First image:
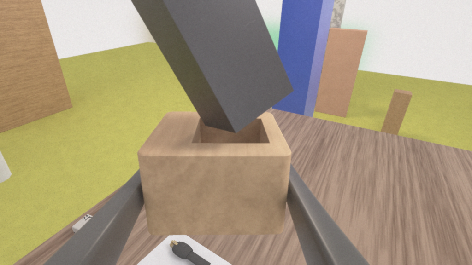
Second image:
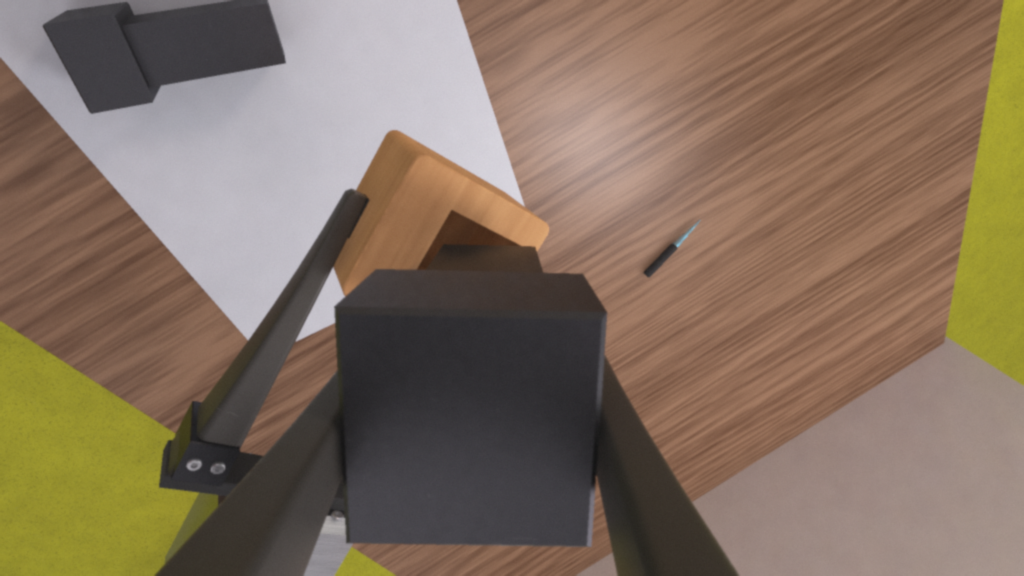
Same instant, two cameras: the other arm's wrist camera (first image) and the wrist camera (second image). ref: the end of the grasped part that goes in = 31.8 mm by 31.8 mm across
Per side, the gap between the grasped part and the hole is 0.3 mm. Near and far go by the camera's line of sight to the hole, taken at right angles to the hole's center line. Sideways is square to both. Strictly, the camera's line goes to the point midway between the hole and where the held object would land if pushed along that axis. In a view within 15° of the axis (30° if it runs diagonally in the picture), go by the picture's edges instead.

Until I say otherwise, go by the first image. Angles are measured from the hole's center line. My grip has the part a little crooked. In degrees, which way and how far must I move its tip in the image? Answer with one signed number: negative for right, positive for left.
27.6°
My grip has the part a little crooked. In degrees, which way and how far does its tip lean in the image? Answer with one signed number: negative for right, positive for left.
-27.6°
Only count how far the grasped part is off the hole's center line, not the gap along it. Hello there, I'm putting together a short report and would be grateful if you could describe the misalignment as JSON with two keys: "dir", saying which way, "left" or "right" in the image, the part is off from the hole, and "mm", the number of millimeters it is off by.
{"dir": "right", "mm": 7.0}
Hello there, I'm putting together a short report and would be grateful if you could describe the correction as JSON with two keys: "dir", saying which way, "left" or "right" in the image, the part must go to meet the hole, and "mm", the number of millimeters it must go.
{"dir": "left", "mm": 7.0}
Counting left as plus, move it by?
7.0 mm
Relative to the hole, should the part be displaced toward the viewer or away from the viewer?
Away from the viewer
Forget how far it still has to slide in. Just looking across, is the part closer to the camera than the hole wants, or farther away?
closer
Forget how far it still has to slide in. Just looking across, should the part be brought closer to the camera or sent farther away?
farther away
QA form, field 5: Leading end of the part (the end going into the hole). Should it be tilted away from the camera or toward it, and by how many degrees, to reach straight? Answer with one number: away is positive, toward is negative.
-1.7°
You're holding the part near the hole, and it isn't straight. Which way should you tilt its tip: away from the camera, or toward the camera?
toward
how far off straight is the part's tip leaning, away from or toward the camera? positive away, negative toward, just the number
+1.7°
